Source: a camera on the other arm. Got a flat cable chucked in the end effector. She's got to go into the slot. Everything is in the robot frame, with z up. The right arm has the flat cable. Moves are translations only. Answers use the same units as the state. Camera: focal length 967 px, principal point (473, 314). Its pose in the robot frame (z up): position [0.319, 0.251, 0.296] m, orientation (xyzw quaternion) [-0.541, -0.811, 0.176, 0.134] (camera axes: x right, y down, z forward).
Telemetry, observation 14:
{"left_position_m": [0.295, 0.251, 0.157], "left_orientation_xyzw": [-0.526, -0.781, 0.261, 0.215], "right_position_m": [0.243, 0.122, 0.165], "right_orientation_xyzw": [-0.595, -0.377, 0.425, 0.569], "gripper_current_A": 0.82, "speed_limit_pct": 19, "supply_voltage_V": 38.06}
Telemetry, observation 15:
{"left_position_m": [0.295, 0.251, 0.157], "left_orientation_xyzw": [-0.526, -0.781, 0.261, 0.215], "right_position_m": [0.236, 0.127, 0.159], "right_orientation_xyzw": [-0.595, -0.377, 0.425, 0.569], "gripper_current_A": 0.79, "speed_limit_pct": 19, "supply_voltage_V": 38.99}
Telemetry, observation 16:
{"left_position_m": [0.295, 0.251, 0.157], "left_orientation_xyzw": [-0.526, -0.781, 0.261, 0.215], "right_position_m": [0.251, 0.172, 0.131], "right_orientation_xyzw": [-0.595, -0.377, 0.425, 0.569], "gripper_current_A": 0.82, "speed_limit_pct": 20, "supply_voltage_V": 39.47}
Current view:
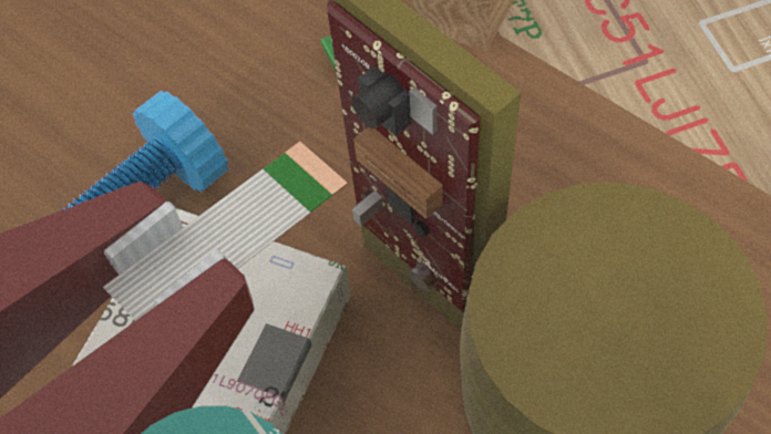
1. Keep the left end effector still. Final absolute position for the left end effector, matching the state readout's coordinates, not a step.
[0.295, 0.251, 0.157]
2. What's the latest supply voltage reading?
39.47 V
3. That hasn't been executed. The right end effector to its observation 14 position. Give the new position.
[0.243, 0.122, 0.165]
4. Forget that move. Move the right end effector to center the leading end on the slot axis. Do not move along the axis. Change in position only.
[0.002, 0.006, -0.011]
